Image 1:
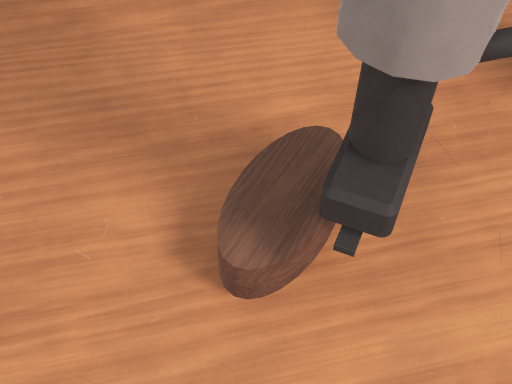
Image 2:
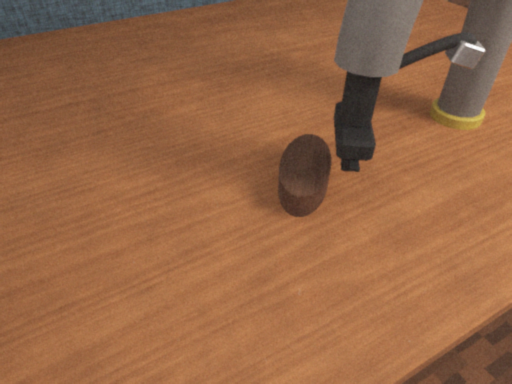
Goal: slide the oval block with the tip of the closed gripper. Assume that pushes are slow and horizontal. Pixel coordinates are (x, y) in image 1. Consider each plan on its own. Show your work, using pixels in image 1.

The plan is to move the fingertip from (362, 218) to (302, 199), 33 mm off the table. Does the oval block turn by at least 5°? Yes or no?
Center of mass: (284, 207)
Looking along the push, its line passes 1 mm right of the center of mass.
That leaves almost no lever to turn it.
Answer: No

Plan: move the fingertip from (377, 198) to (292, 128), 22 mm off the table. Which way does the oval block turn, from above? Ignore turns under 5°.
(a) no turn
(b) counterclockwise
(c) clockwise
Center of mass: (284, 207)
Looking along the push, its line passes 57 mm right of the center of mass.
Pushing on the right turns it counterclockwise.
Answer: b

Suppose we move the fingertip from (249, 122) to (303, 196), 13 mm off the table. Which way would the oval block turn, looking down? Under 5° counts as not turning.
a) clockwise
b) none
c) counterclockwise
Center of mass: (284, 207)
Looking along the push, its line passes 21 mm left of the center of mass.
Pushing on the left turns it clockwise.
Answer: a

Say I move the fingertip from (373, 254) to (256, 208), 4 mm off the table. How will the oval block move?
Center of mass: (284, 207)
The line of the push goes through the center of mass.
That leaves almost no lever to turn it.
Answer: It slides along with almost no turn.

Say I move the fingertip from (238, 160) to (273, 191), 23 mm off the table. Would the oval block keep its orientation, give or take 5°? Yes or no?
Center of mass: (284, 207)
Looking along the push, its line passes 1 mm left of the center of mass.
That leaves almost no lever to turn it.
Answer: Yes
